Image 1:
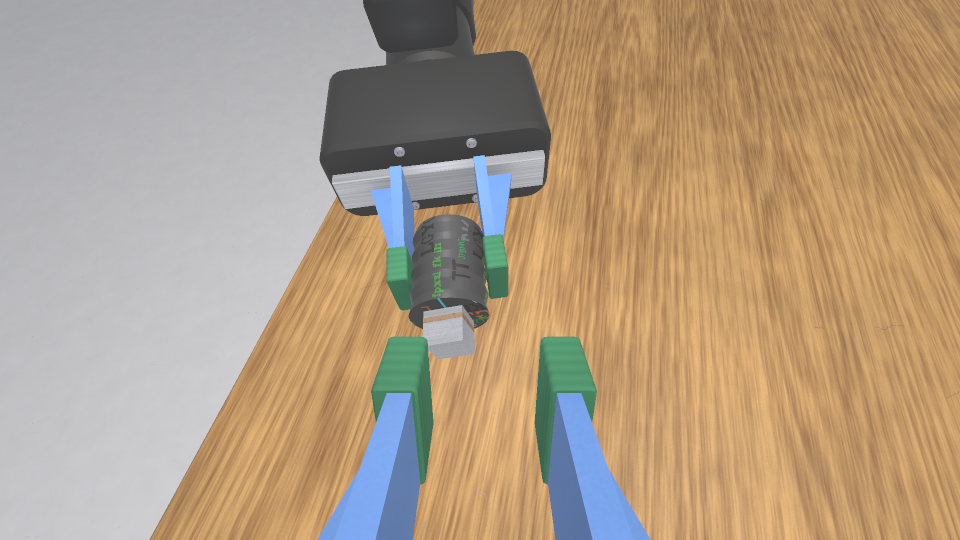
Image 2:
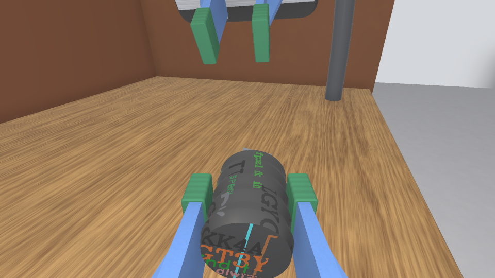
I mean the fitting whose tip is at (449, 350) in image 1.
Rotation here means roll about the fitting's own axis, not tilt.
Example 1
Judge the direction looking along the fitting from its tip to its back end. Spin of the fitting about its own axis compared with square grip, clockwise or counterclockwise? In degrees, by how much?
13° counterclockwise
